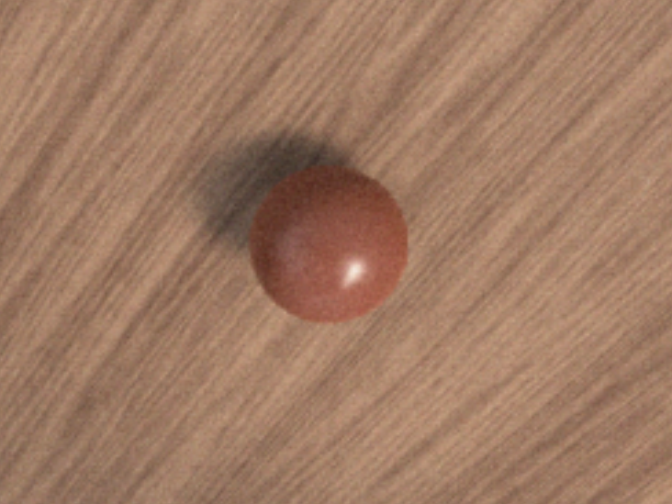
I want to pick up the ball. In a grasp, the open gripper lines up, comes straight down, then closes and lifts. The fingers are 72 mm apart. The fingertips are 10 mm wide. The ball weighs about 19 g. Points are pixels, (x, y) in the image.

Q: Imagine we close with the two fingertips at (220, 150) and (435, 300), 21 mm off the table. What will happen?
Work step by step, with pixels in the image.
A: Way in: clear.
The fingers overlap it by 18 mm from their tips.
Width at the pads: 38 mm
Once gripped, the pads press on it about 15° from head-on.
Weight: about 19 g
Center of mass: (328, 244), 5 mm horizontally from the middle of where it's gripped
The pads can hold that.
Answer: It's held firmly, and lifts cleanly.
